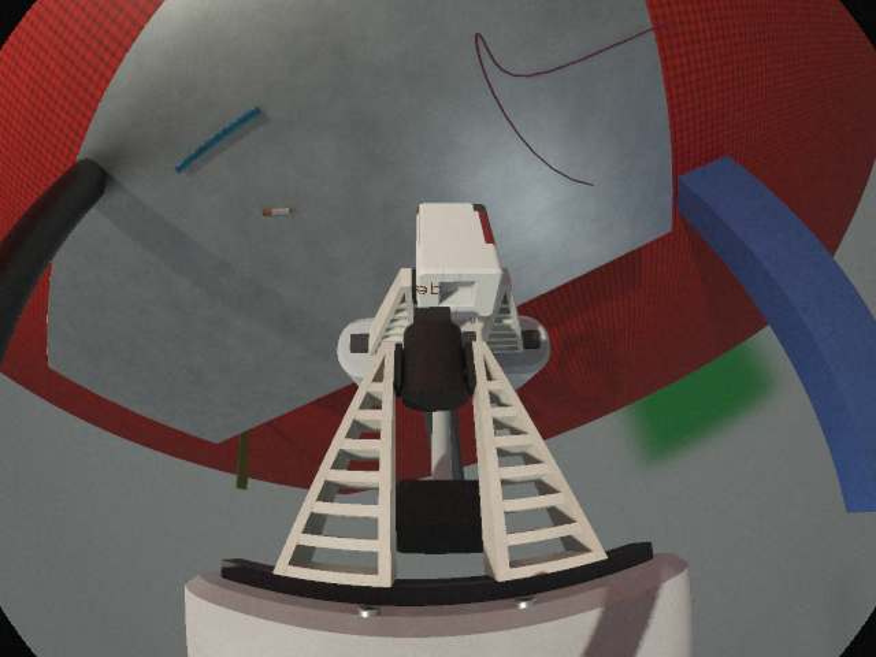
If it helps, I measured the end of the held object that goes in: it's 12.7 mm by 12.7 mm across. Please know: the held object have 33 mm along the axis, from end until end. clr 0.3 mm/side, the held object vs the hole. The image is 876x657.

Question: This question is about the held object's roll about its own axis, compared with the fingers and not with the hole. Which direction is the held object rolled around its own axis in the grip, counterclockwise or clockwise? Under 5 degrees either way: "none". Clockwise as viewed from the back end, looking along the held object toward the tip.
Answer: none

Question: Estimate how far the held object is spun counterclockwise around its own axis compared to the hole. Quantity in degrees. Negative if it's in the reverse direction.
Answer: 0

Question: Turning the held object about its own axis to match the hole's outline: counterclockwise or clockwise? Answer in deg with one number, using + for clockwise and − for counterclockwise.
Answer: 0

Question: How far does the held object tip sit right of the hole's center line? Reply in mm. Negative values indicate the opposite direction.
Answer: -10

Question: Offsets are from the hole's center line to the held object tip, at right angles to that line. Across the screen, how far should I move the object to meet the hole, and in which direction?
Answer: 10 mm to the right
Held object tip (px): (431, 317)
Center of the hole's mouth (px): (457, 294)
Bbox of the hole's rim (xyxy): [439, 282, 475, 306]
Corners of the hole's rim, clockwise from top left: (440, 283), (475, 282), (472, 305), (439, 306)
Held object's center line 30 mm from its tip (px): (434, 393)
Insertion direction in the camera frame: [-0.04, -0.81, 0.59]
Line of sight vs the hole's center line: 48 degrees
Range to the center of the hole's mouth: 12.5 cm
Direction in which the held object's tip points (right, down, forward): [-0.04, -0.81, 0.59]
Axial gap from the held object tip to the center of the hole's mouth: 11 mm
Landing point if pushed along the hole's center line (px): (431, 295)
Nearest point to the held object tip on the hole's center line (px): (459, 316)
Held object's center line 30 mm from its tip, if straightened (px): (434, 393)
